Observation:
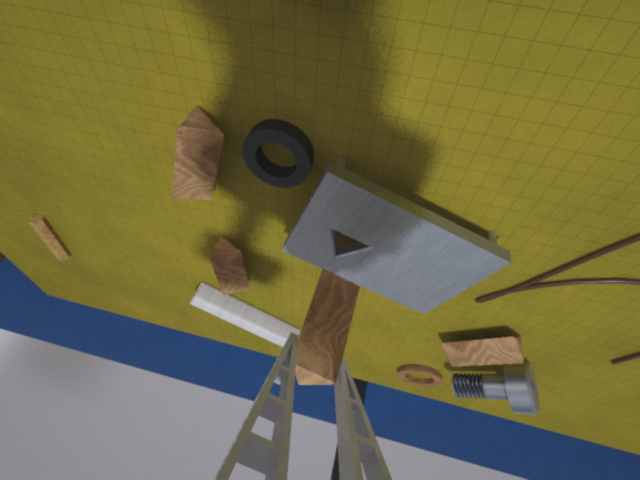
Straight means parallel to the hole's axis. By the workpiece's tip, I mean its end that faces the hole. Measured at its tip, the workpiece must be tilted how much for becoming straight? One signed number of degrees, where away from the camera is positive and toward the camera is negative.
-3.0°

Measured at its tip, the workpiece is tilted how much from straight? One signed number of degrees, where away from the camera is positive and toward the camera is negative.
+3.0°

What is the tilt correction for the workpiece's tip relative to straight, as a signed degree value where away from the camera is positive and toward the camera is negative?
-3.0°

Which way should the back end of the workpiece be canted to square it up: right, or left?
It should be canted right.

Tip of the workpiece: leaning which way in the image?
Right

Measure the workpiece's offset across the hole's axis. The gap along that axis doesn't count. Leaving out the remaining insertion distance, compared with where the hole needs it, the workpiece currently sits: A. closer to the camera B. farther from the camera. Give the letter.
B

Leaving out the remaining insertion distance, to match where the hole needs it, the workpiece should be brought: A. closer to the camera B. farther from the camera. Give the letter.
A
